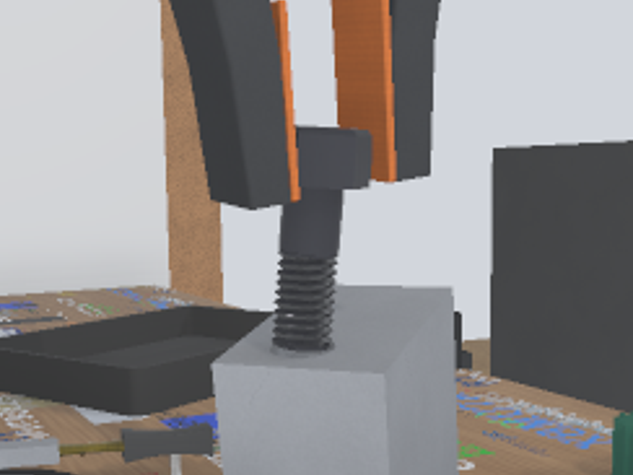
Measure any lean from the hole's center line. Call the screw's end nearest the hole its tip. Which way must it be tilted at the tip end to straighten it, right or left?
right
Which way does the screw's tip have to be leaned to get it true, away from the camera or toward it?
Away
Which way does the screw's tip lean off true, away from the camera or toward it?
Toward
